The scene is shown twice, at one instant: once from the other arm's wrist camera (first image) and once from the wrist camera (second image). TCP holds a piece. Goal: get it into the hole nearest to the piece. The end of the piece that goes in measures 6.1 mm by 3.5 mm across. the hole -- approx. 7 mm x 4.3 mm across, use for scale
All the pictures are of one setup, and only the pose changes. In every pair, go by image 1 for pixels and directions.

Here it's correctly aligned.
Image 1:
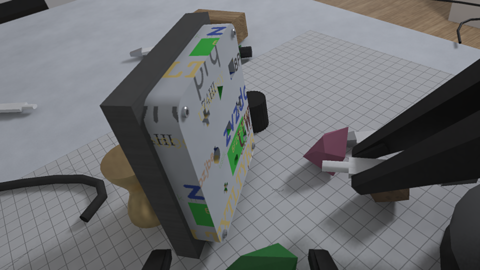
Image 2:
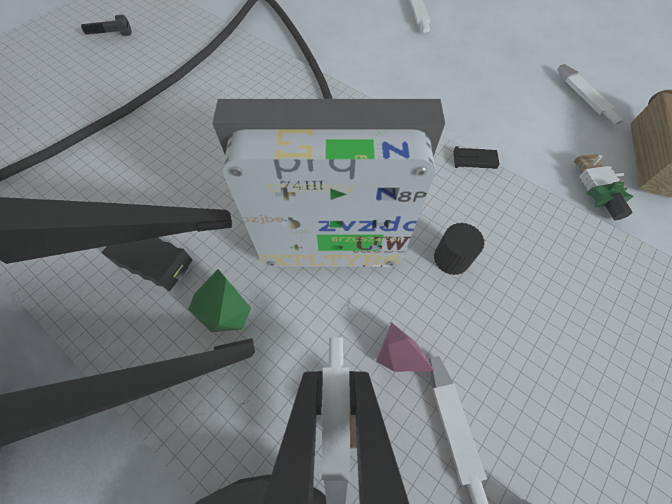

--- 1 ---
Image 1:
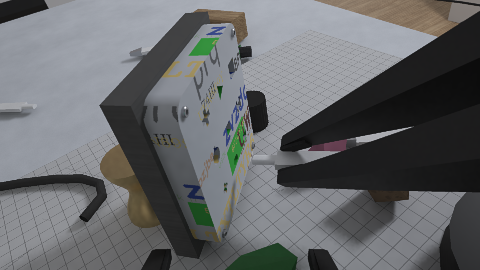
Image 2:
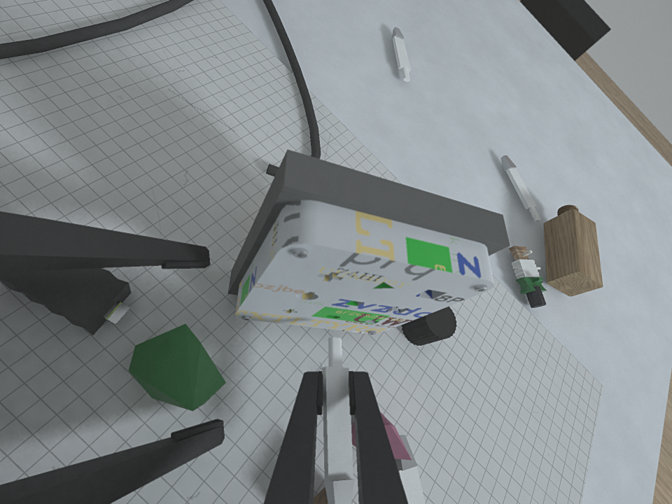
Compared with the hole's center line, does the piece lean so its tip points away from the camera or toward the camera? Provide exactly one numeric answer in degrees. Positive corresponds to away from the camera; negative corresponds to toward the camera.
+1

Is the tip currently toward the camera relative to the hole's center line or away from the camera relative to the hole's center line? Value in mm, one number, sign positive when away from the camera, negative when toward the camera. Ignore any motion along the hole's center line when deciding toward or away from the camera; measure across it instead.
+1.9

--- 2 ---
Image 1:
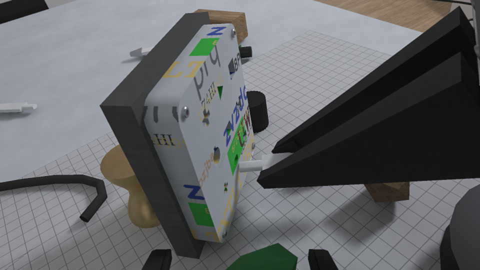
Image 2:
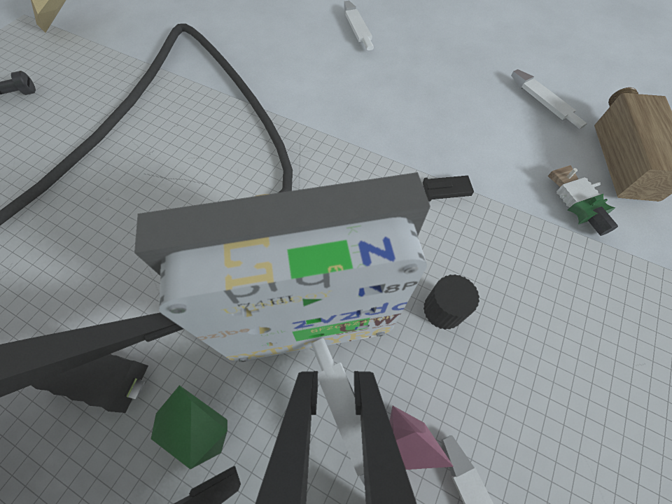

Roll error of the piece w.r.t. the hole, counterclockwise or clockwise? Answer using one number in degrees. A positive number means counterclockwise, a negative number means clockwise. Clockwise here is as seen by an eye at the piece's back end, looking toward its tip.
+13

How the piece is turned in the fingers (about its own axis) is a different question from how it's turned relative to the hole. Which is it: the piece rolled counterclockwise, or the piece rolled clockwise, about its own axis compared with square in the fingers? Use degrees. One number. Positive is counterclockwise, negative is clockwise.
+13

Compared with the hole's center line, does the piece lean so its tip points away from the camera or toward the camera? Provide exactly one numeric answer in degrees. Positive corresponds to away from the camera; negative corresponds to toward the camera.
-10

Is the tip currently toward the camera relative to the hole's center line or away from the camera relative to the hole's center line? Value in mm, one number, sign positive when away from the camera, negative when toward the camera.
+4.0
